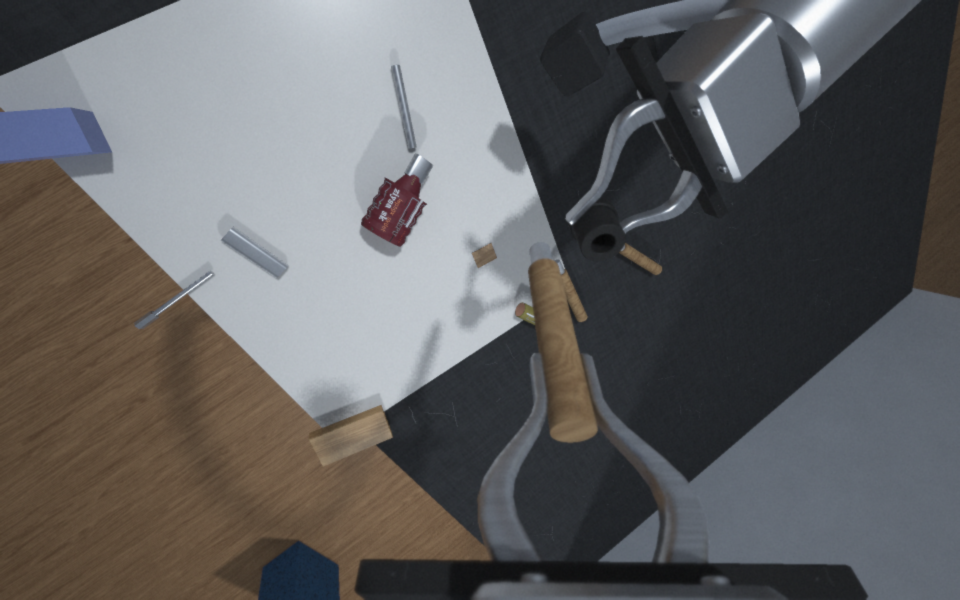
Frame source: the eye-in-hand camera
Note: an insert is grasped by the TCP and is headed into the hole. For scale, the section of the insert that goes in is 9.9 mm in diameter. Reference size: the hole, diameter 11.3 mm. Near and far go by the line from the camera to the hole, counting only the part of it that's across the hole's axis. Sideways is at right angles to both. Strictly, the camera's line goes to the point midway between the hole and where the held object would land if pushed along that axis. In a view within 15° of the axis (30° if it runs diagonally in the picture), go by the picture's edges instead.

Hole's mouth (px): [603, 244]
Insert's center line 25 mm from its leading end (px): [546, 285]
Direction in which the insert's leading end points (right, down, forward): [0.01, -0.69, 0.72]
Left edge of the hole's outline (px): [591, 248]
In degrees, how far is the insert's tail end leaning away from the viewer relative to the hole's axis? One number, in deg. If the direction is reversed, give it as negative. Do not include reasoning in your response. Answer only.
-1.3
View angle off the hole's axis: 40.1°
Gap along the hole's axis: 1.8 mm
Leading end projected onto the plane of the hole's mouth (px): [539, 247]
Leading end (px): [539, 250]
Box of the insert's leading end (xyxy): [529, 241, 549, 258]
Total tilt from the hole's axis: 2.1°
